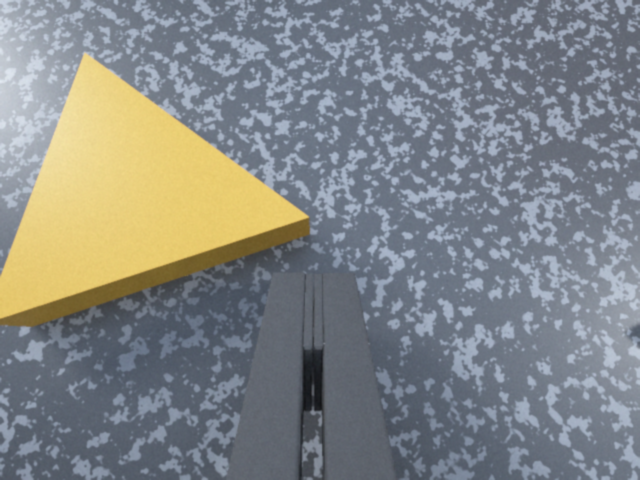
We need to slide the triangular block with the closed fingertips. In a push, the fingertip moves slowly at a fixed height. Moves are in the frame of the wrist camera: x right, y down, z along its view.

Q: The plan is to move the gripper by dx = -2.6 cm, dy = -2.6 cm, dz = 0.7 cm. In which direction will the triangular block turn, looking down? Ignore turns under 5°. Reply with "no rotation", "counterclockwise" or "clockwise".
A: counterclockwise

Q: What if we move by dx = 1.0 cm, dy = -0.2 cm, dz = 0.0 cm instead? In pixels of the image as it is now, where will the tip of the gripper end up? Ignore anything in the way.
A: (358, 297)
